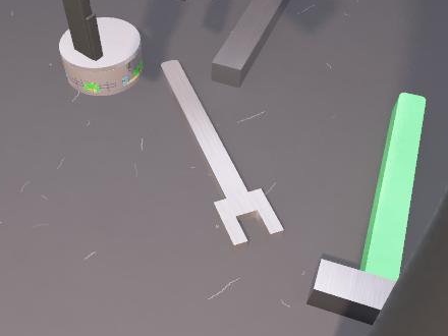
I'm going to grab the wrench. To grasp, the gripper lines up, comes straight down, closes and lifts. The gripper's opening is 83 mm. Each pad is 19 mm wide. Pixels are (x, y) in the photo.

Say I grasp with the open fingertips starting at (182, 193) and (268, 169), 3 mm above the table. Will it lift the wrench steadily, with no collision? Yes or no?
Yes
